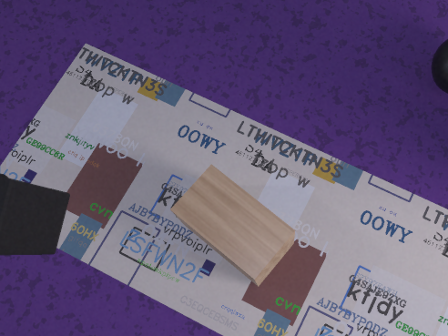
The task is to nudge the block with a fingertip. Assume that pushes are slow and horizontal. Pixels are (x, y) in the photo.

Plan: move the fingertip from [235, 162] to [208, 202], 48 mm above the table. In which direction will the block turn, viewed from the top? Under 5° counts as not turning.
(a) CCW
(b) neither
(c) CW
a
